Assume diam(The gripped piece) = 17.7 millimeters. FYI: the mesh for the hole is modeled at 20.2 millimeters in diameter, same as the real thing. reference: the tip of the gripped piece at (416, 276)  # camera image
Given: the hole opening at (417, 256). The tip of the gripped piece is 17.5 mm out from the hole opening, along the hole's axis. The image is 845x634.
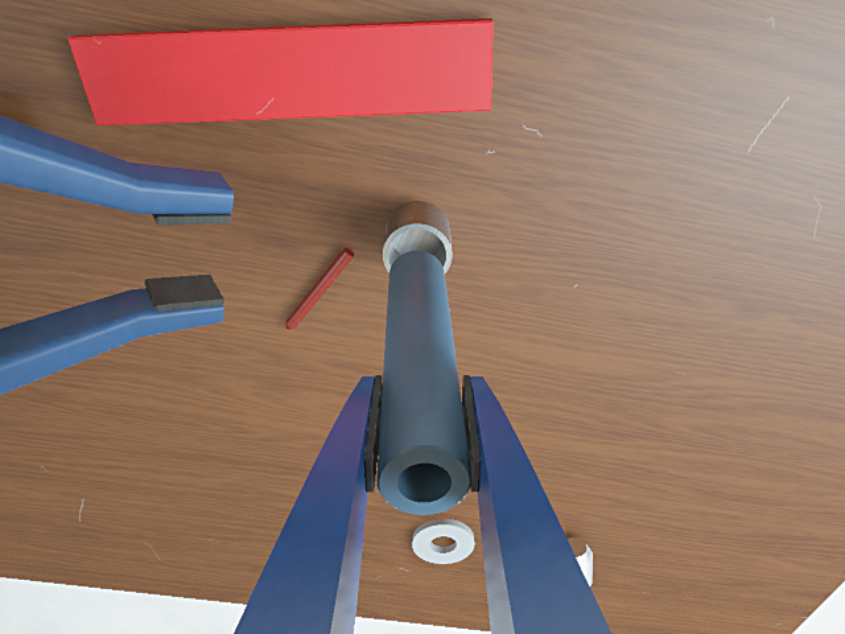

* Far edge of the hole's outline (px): (416, 281)
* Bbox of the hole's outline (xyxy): [388, 229, 446, 281]
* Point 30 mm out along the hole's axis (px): (416, 301)
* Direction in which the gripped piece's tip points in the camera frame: [-0.02, -0.49, 0.87]
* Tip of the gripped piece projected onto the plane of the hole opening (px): (417, 251)
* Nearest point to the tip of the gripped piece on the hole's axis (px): (416, 280)

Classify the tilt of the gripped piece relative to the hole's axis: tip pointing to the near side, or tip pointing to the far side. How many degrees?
Far side, 3.5°

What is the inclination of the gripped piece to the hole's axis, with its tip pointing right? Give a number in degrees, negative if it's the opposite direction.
-1.4

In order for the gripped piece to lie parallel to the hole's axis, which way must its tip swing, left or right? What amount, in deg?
Right, 1.4°

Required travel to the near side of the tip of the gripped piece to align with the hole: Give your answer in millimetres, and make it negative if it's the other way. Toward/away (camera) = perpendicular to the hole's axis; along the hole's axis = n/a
-1.6

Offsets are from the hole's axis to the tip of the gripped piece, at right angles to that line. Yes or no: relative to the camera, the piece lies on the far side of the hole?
No
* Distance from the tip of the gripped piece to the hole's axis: 1.6 mm
